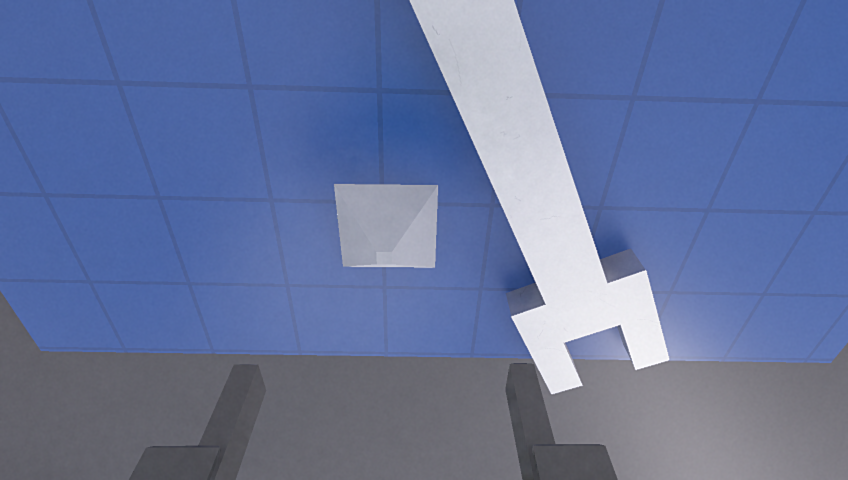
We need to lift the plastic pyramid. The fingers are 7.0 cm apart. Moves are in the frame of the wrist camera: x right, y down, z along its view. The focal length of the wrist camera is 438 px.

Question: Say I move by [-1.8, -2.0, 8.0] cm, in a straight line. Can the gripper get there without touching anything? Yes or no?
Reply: No

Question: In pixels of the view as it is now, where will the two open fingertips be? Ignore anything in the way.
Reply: [287, 279] and [436, 279]

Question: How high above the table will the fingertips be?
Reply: -1.5 cm

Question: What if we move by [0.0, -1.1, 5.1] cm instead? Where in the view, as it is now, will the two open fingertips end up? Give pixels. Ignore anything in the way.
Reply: [309, 307] and [482, 306]

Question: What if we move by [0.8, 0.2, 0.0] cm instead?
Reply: [291, 380] and [533, 379]
